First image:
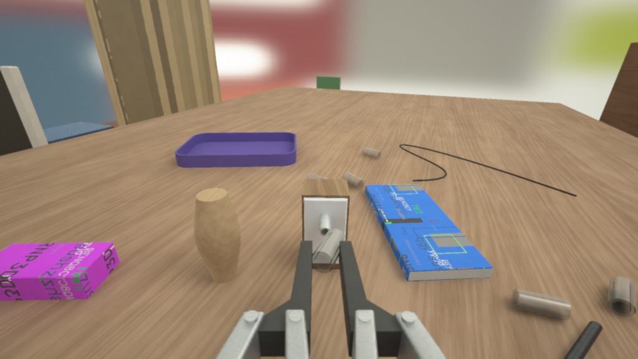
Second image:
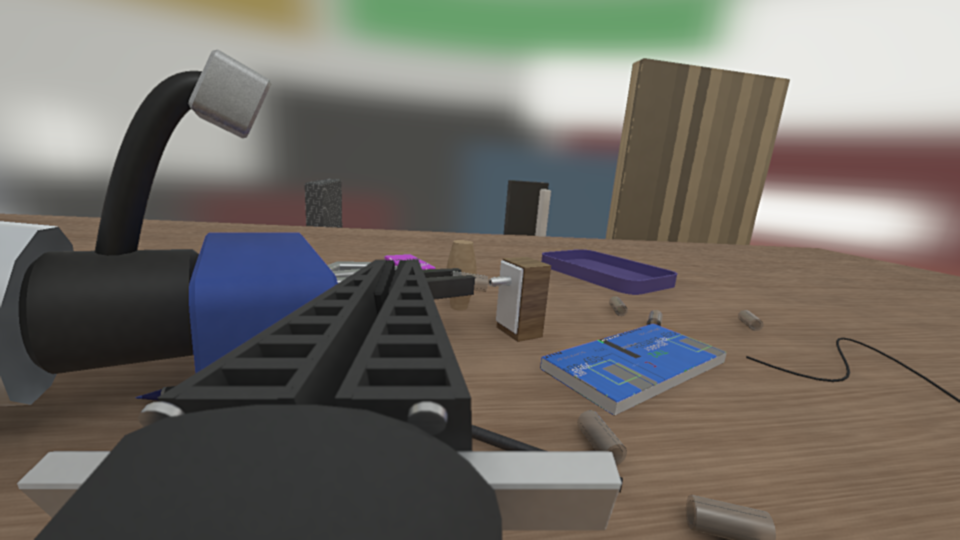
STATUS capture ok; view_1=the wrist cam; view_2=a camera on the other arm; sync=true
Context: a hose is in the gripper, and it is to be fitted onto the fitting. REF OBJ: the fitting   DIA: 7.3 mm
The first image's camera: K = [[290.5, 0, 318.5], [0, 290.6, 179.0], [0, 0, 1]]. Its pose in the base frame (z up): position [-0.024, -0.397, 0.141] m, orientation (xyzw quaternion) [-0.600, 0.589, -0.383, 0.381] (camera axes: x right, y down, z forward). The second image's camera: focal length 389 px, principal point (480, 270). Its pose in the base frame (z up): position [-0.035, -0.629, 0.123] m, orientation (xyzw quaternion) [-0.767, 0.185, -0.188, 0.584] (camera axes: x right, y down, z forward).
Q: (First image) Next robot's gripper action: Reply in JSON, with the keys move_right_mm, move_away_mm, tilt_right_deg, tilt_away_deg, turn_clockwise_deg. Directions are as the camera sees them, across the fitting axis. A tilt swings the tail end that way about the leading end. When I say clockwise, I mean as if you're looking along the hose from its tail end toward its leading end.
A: {"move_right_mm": -5.9, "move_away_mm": 0.8, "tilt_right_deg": 17, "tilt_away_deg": 9, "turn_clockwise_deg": 0}
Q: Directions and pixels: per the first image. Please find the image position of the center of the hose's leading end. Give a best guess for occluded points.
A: (336, 238)
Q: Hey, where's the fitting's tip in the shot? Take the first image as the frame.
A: (325, 232)
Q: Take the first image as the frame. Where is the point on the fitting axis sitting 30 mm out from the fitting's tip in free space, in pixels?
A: (325, 268)
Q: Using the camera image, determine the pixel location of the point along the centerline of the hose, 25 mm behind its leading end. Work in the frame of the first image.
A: (321, 262)
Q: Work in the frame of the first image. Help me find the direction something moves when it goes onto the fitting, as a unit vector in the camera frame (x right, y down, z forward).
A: [0.01, -0.41, 0.91]
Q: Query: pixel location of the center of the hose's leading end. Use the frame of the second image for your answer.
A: (486, 284)
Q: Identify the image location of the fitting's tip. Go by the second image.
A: (490, 282)
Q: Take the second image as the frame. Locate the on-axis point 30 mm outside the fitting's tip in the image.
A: (453, 286)
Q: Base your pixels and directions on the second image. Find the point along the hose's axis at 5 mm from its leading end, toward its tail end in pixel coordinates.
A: (479, 283)
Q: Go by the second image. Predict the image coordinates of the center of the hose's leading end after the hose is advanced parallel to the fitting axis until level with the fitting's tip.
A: (494, 283)
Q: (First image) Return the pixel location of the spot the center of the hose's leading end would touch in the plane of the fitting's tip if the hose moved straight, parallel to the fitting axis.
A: (335, 230)
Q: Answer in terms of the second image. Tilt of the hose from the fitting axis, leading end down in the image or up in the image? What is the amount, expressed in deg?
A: down, 13°
